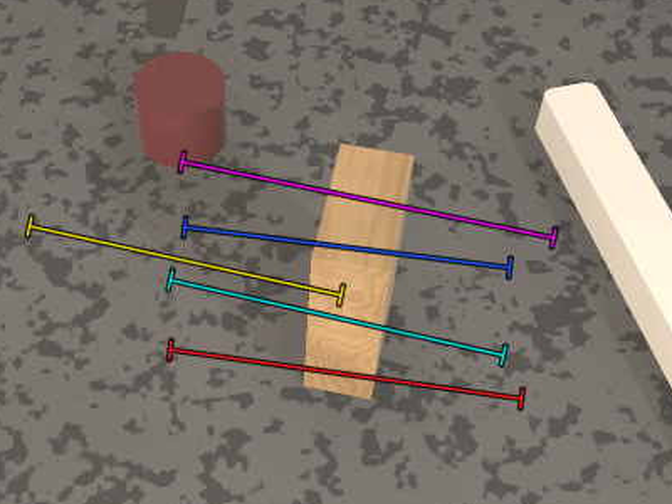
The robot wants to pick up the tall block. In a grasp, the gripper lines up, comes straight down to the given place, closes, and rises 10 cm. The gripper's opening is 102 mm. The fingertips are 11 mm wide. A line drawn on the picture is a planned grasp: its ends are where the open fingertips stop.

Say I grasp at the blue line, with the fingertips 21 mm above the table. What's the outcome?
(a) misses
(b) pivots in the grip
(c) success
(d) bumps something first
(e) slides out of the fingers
c
